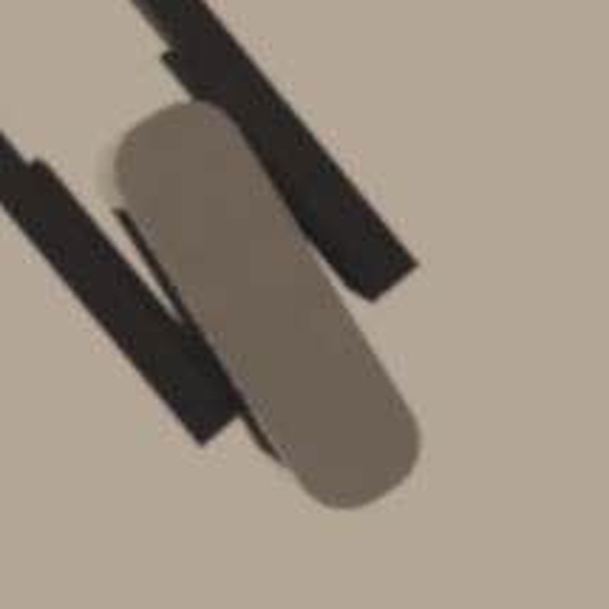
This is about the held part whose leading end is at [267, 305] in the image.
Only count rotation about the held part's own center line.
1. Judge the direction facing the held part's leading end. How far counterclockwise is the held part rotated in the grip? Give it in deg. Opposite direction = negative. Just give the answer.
-7.8
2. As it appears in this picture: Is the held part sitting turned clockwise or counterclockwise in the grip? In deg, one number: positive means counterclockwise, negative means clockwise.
-7.8
